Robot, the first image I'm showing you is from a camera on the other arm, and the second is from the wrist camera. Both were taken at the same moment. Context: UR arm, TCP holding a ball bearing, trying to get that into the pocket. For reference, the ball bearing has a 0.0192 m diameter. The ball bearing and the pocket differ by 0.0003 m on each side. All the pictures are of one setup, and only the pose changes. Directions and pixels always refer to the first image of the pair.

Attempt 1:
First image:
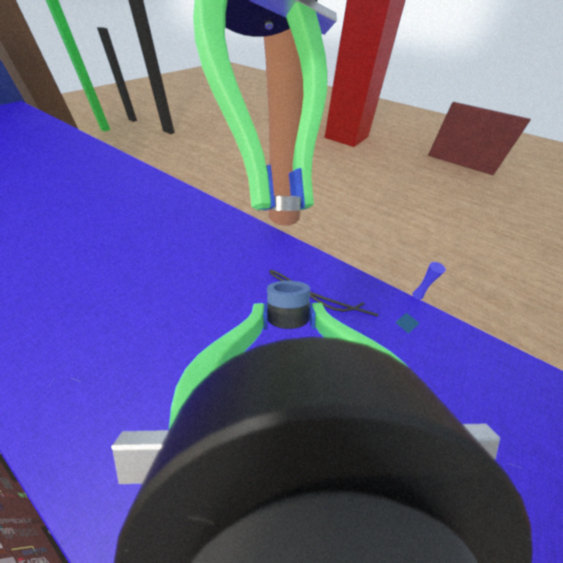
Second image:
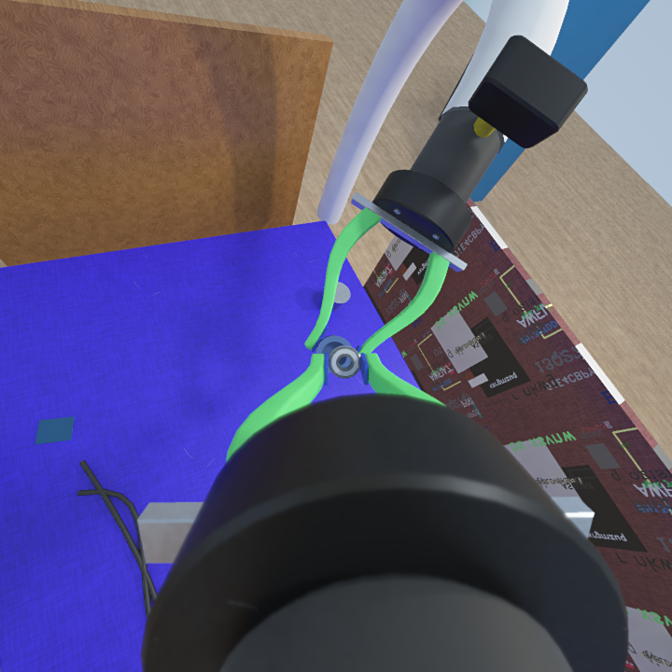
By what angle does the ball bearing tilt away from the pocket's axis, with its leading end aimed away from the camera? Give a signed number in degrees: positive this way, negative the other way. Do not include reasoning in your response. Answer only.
-1.0
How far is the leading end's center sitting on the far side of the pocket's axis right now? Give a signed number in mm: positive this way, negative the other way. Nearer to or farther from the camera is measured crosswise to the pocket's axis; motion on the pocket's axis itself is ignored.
-2.1
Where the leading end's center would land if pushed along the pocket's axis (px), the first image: (284, 288)

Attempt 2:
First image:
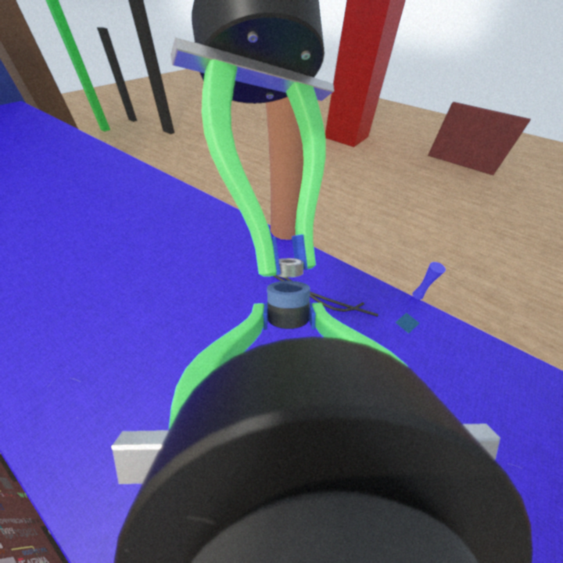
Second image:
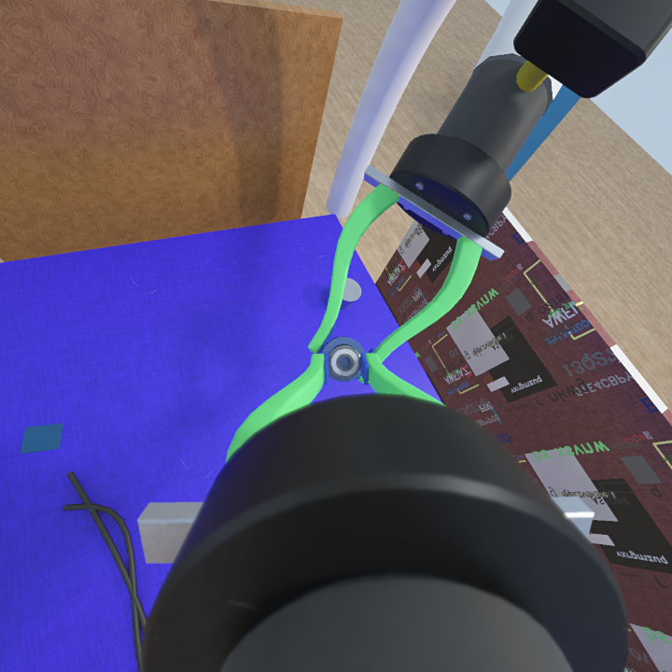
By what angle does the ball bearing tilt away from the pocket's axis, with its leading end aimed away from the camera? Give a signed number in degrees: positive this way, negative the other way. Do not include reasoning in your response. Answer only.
0.0
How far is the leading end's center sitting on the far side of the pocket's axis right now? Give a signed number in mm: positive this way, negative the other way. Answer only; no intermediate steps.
0.0
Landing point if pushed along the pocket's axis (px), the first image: (288, 287)

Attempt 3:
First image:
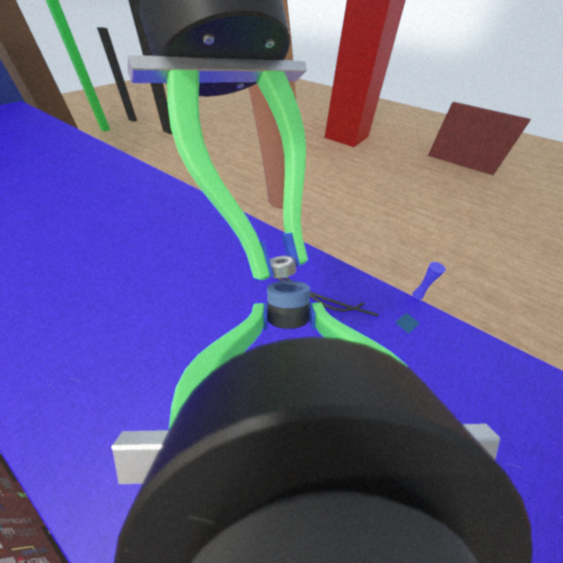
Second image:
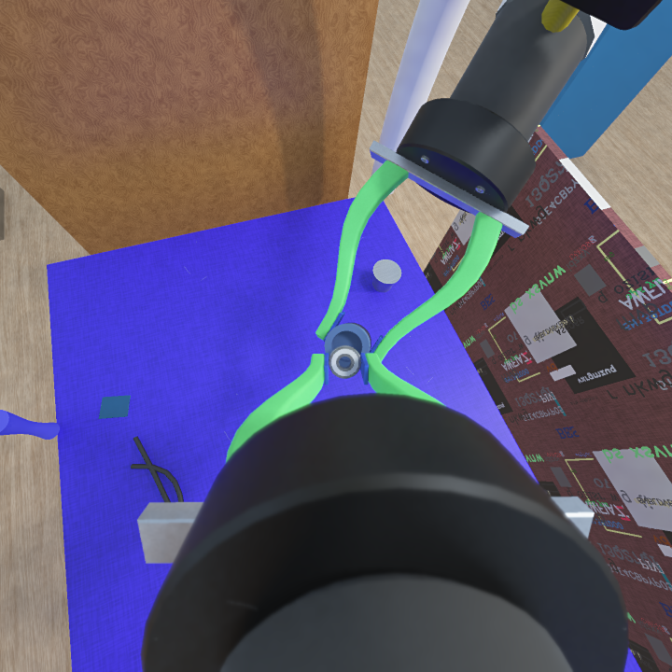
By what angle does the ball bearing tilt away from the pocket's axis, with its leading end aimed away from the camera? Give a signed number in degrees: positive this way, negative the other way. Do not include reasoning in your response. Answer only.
+8.8
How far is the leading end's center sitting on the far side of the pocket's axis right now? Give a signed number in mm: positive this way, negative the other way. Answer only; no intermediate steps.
+6.7
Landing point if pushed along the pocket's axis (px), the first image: (282, 284)

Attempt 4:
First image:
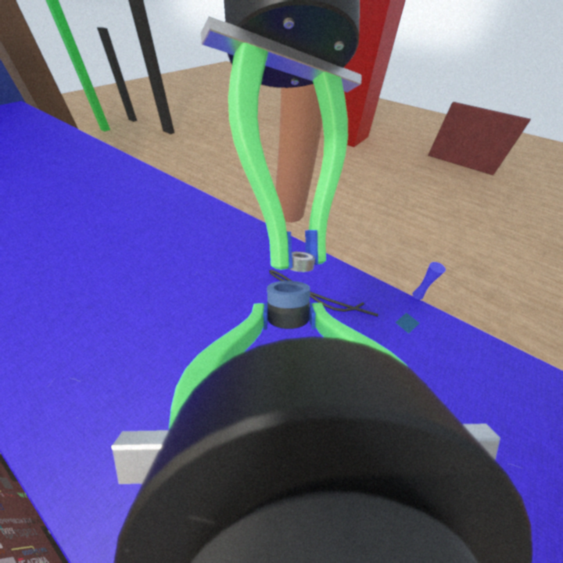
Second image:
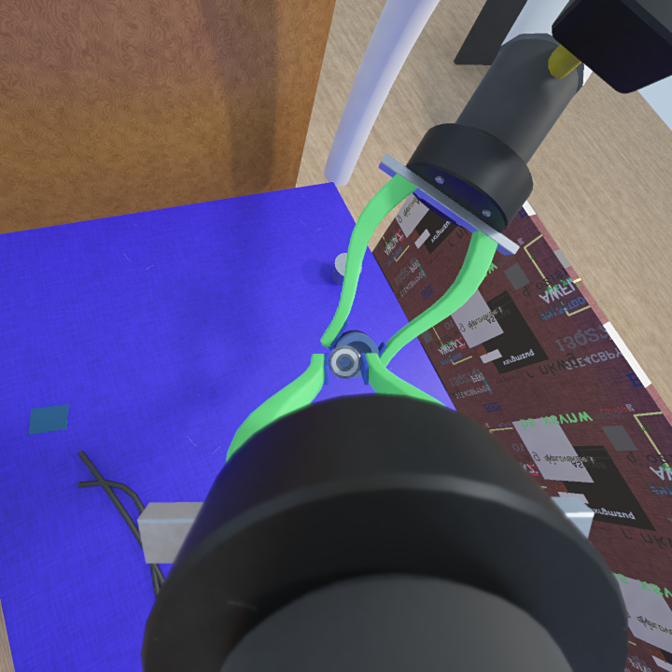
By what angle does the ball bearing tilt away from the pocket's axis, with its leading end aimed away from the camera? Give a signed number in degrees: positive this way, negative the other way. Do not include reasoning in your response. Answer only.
+4.3
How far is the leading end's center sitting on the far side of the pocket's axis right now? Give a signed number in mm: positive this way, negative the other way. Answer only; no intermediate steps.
+5.8
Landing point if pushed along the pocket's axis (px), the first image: (299, 284)

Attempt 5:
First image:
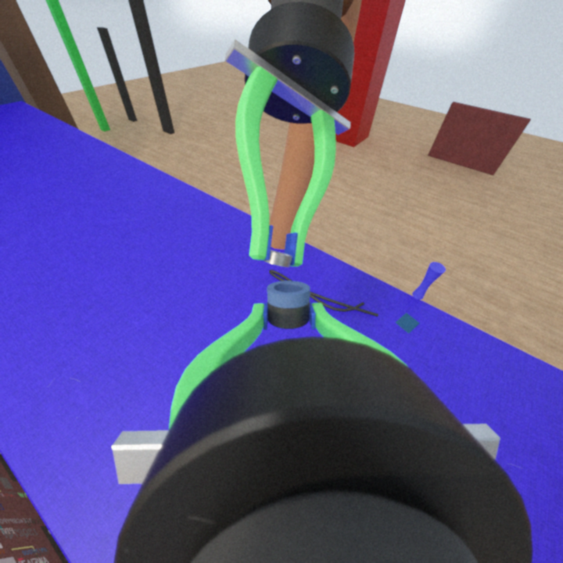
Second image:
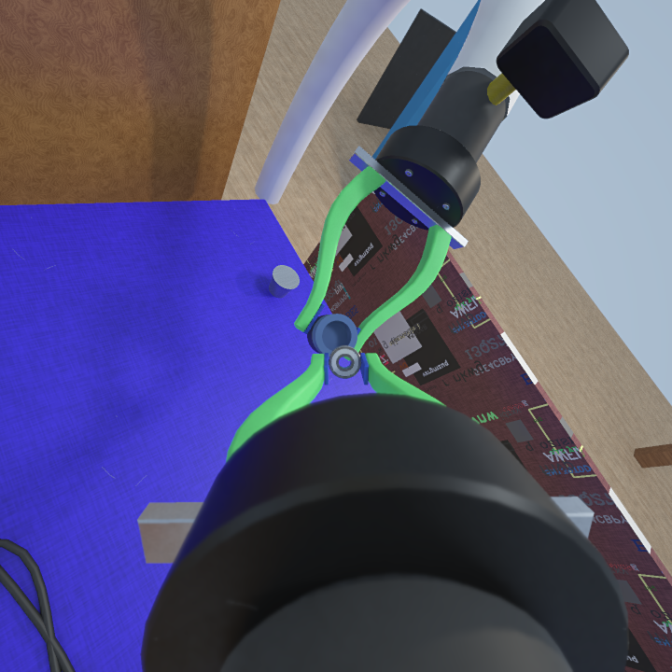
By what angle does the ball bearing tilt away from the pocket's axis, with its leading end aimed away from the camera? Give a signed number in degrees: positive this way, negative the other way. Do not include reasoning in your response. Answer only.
-9.0
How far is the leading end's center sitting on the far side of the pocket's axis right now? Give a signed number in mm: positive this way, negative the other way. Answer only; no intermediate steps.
+12.1
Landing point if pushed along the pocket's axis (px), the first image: (276, 281)

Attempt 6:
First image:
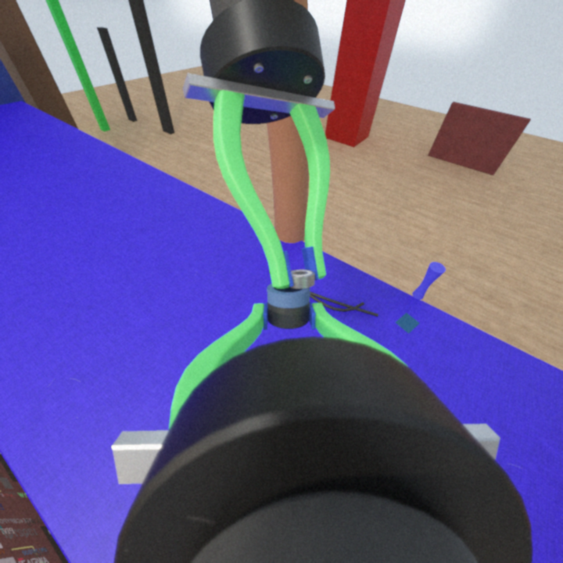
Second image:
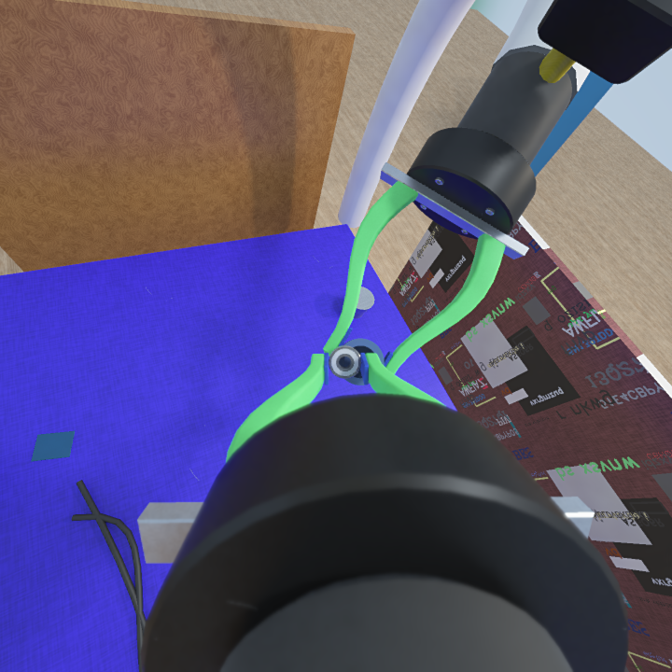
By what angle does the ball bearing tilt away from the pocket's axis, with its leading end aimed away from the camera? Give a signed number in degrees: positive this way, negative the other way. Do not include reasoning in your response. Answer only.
-0.9
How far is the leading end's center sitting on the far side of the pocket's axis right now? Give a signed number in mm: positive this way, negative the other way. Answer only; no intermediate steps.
+5.4
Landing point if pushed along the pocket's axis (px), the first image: (300, 284)
